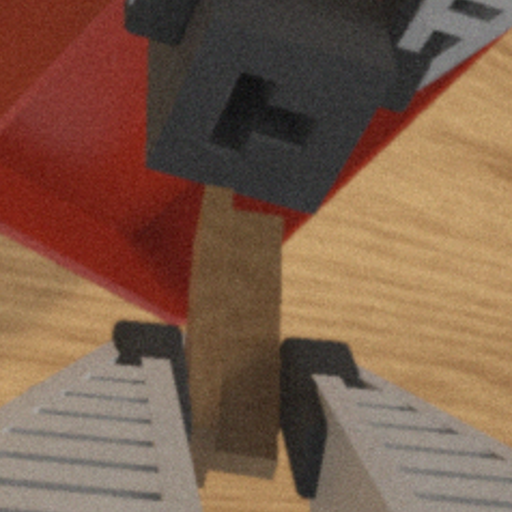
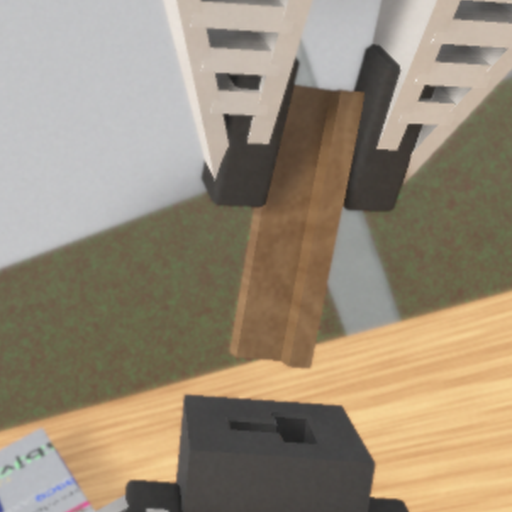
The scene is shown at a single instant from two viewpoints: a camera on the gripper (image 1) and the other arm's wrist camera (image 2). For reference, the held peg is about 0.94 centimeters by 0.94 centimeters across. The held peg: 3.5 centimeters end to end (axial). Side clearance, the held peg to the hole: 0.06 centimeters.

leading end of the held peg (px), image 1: (239, 221)
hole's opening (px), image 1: (266, 122)
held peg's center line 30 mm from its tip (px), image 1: (228, 423)
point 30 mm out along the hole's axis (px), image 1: (285, 306)
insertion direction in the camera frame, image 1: [0.07, -0.65, 0.75]
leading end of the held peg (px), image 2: (265, 357)
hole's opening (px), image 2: (271, 425)
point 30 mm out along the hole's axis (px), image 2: (301, 187)
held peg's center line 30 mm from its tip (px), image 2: (307, 128)
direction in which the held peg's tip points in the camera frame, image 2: [-0.12, 0.95, 0.30]
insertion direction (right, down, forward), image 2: [-0.05, 0.94, 0.34]
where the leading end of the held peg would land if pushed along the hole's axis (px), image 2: (260, 401)
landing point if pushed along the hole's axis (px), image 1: (237, 186)
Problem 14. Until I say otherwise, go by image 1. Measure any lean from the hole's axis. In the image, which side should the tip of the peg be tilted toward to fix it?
Left
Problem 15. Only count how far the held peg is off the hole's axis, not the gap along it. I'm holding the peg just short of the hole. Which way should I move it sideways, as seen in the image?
Right.
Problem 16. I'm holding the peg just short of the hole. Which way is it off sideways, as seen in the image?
Left.
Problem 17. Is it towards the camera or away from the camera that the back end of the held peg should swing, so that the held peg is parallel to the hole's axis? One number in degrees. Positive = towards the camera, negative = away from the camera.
+1
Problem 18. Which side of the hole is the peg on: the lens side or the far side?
the far side
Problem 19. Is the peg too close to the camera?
No.
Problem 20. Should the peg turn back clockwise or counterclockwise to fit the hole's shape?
clockwise
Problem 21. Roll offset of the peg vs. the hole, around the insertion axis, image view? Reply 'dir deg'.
ccw 13
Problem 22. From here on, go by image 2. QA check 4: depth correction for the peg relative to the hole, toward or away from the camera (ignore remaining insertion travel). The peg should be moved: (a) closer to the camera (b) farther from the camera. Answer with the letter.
a
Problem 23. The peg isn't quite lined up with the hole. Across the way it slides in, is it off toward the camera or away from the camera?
away
